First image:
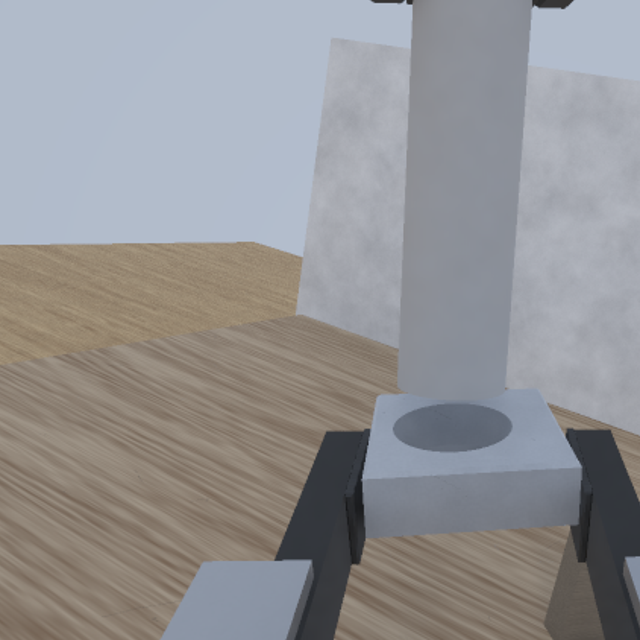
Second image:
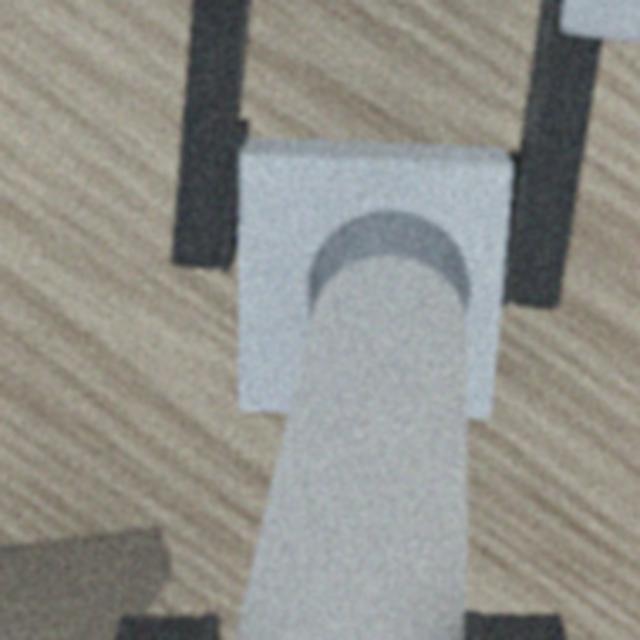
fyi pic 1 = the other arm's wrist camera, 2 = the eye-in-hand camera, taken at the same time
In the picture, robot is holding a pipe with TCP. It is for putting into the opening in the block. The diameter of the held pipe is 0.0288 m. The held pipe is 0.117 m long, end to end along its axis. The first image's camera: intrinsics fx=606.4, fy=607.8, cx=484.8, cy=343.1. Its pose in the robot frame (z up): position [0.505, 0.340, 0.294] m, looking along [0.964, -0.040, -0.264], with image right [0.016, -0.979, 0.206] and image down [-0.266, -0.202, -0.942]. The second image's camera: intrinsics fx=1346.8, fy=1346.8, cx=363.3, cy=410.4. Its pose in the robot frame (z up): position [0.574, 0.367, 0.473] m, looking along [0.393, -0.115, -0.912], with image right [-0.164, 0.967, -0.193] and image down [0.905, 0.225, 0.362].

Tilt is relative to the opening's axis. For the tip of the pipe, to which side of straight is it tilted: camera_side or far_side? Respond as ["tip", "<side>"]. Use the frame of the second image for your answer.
["tip", "camera_side"]
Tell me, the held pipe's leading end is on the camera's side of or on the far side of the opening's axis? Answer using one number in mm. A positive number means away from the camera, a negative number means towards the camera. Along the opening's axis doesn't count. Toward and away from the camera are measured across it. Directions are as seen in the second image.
4.3
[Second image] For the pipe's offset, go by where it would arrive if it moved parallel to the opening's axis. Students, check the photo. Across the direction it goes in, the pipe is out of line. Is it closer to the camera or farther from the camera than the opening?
Farther
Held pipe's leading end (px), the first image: (451, 386)
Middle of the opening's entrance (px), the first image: (452, 425)
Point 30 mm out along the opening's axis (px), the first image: (450, 314)
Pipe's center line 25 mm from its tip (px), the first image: (456, 293)
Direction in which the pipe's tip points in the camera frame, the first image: [-0.06, 0.99, 0.16]
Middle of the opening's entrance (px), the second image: (388, 290)
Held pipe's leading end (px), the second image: (389, 328)
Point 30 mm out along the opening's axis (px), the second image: (394, 345)
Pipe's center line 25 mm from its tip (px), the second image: (381, 392)
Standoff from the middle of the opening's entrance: 9.3 mm
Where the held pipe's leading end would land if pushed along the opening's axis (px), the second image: (387, 311)
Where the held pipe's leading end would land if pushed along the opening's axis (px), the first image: (452, 419)
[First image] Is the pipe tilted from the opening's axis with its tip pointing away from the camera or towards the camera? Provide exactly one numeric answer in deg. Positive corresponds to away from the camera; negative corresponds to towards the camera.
-6.7
